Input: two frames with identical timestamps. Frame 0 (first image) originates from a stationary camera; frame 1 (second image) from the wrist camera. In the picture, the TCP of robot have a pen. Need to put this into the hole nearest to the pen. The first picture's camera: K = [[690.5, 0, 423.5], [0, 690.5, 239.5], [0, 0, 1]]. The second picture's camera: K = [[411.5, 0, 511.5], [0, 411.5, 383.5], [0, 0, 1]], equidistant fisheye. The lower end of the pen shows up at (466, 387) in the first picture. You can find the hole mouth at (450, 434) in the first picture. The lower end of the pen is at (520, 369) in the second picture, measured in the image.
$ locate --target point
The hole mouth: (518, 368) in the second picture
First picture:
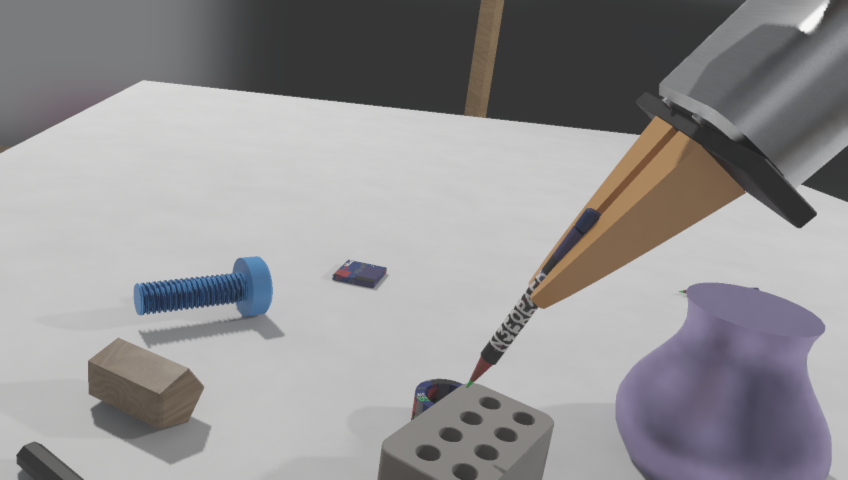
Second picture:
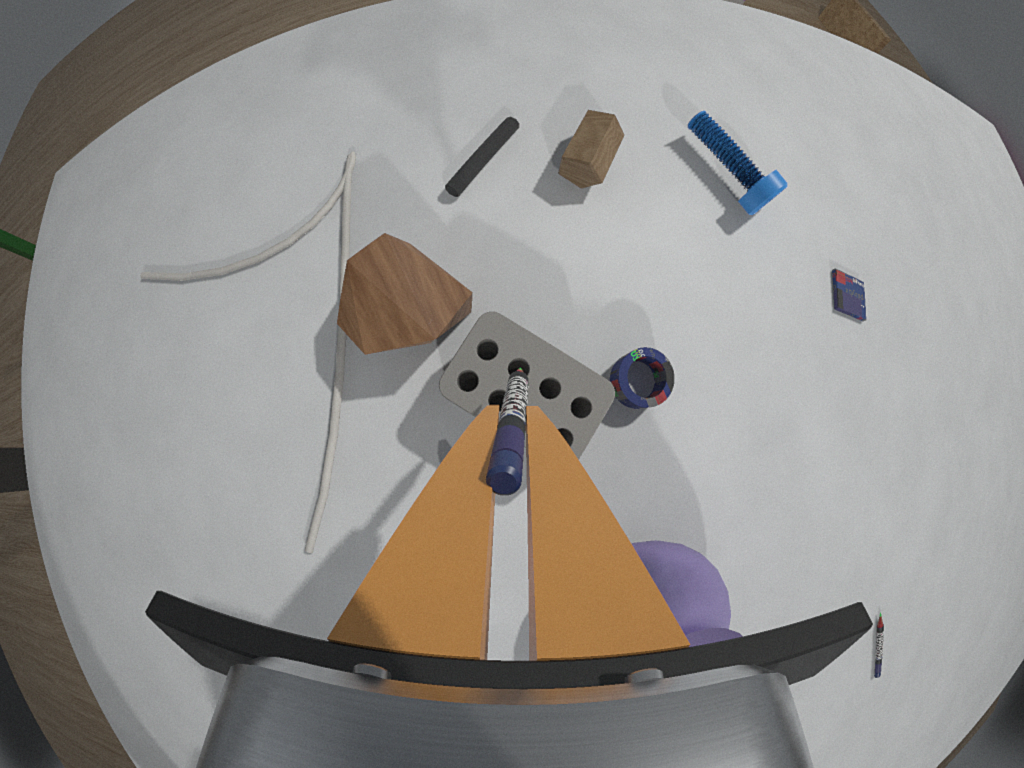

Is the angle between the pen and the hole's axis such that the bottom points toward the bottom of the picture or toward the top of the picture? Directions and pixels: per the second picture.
Up
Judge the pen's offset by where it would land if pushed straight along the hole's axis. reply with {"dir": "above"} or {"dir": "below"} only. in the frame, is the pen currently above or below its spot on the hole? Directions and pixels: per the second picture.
{"dir": "below"}
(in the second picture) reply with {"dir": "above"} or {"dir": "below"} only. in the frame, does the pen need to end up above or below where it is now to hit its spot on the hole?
{"dir": "above"}
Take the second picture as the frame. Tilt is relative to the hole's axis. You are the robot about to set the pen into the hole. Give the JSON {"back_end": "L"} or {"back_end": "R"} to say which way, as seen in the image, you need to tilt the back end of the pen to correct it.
{"back_end": "R"}
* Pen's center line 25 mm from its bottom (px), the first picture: (501, 340)
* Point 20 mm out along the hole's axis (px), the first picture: (458, 390)
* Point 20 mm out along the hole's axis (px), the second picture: (521, 362)
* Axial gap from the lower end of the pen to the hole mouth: 22 mm
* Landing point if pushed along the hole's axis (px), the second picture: (517, 375)
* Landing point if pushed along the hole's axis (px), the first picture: (458, 436)
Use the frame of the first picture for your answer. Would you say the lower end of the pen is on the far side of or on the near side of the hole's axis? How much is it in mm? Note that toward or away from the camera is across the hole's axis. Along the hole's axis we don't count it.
0 mm
